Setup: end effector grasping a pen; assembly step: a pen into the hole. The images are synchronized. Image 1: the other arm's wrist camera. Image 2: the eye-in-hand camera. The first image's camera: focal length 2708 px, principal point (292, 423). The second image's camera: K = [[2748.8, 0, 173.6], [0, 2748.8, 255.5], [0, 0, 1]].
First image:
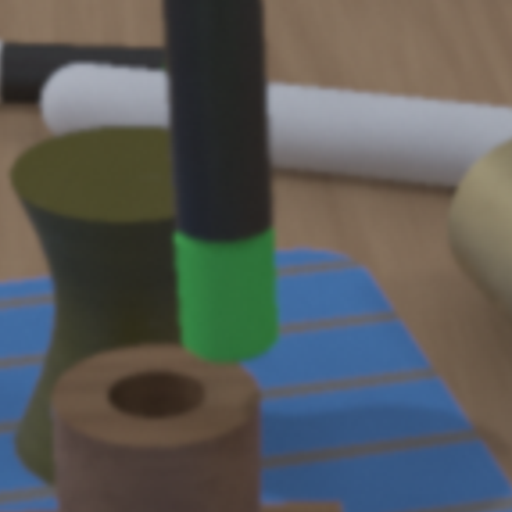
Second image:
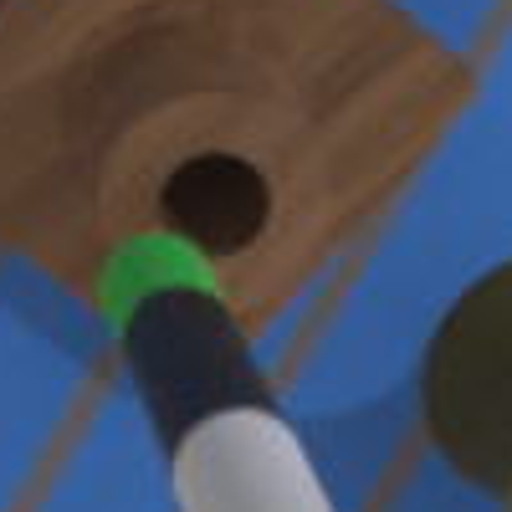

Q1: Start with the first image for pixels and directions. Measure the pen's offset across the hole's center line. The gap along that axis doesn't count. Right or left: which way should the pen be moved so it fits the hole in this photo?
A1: left

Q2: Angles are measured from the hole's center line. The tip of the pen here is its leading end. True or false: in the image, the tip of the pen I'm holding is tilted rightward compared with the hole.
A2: True

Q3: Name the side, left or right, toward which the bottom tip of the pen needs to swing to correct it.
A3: left

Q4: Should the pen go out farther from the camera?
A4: Yes

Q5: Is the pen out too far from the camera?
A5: No

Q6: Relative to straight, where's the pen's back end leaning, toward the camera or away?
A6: It's leaning away from the camera.

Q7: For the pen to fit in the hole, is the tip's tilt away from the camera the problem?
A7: No
